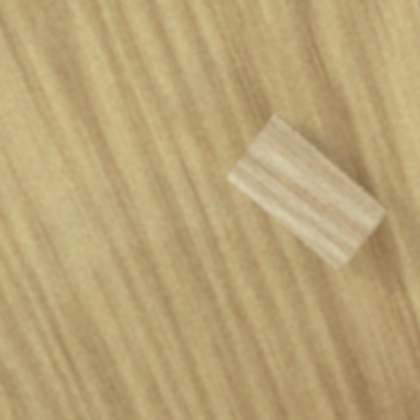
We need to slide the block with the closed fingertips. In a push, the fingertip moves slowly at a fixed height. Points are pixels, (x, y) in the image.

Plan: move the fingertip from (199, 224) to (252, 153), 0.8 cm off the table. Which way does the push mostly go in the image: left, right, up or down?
up

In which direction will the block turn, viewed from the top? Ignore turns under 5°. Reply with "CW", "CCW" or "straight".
CW
